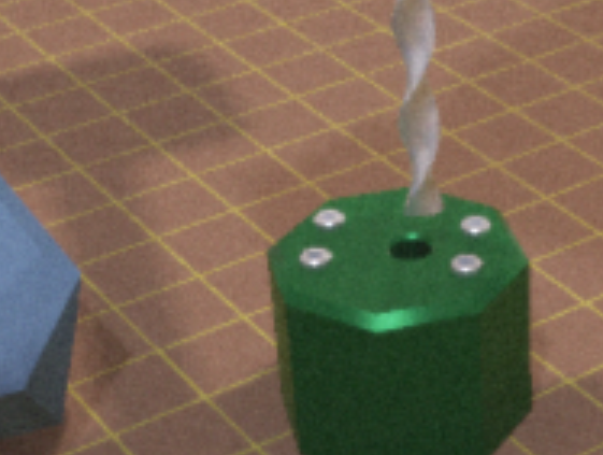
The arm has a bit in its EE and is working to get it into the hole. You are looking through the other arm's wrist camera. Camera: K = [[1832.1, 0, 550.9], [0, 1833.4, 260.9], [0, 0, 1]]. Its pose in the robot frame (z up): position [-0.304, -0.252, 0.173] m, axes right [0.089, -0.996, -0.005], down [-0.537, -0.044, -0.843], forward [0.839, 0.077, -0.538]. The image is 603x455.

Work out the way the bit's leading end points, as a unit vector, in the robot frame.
[0.00, -0.01, -1.00]

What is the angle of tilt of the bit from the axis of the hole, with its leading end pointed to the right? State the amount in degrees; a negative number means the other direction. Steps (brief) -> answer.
Leading end at [423, 211]
30 mm back along its center line: [412, 20]
If it were straight, that would be at [414, 20]
The difference has a component of 1.3 px to the left
At about 7.43 px/mm, that's 1.3 / 7.43 = 0.2 mm
Its tail end leans asin(0.2 / 30) = 0° that way
=> 0

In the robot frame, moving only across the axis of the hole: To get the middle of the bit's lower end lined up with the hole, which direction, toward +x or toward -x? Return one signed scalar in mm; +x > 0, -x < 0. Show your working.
Move to the right ≈ -2.1 mm, along [0.18, -0.98, 0.00]
Move away from the viewer ≈ 3.8 mm, along [0.98, 0.18, 0.00]
x: -2.1 × 0.18 + 3.8 × 0.98 = 3.3 mm
=> 3.3

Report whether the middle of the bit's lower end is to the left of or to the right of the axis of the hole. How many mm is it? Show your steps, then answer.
Leading end at [423, 211], hole at [410, 247]
Gap along the axis ≈ 8.3 mm
Pushed straight in, it lands at [425, 260]
Its miss has a component of 14.4 px to the right
Scale that way ≈ 6.82 px/mm
Offset = 14.4 / 6.82 = 2.1 mm
=> 2.1 mm right

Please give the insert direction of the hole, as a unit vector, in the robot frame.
[0.00, 0.00, -1.00]

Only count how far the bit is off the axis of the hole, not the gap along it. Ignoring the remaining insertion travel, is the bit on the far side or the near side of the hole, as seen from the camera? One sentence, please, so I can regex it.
It is on the near side.

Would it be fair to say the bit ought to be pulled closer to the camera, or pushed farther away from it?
pushed
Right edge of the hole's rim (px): [431, 246]
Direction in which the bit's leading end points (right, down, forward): [0.01, 0.84, 0.54]
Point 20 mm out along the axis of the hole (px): [404, 127]
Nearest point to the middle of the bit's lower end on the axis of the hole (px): [408, 198]
